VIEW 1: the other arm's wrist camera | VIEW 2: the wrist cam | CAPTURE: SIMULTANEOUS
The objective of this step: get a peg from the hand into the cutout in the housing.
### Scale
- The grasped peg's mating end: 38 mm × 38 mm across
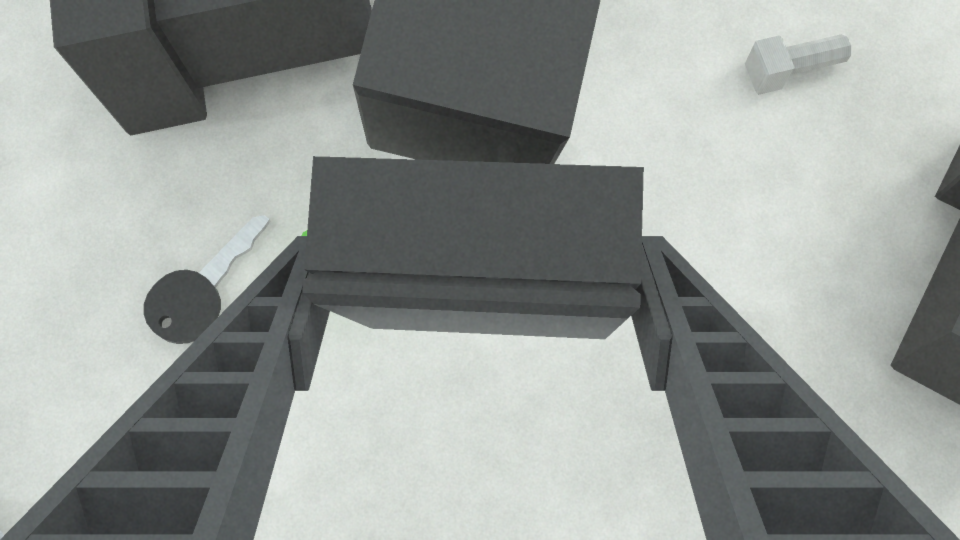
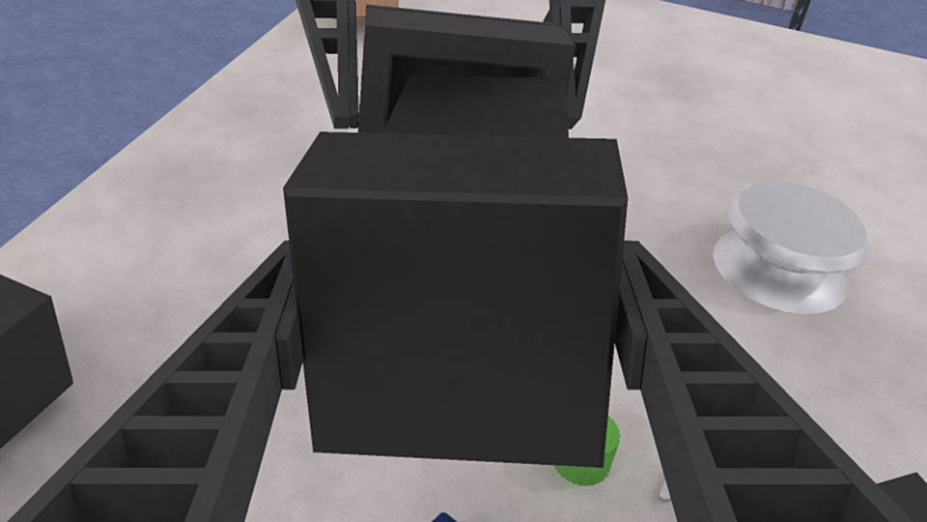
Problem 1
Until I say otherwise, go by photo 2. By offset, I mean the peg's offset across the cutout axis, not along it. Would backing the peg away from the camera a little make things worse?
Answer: Yes
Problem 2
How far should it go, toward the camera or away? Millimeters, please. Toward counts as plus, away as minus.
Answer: +1.5 mm
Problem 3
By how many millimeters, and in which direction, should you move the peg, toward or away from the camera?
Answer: 1.5 mm toward the camera
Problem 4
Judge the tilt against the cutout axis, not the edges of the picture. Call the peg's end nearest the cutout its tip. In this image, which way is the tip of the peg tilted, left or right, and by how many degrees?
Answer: Right, 10 degrees
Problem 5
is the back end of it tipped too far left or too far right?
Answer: left
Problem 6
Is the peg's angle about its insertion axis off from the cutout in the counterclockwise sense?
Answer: Yes.
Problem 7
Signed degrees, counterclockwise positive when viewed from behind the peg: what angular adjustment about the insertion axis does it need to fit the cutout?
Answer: -7
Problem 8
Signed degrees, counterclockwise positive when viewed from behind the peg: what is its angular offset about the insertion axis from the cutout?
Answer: +7
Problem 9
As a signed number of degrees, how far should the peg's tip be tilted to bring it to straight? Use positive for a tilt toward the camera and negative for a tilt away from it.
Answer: +3°
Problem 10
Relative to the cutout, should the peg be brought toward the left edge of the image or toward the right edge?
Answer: It should be brought toward the left edge.
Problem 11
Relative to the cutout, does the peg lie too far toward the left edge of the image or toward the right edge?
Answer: It lies too far toward the right edge.
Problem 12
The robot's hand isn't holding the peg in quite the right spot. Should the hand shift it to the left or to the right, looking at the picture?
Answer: It should shift it to the left.
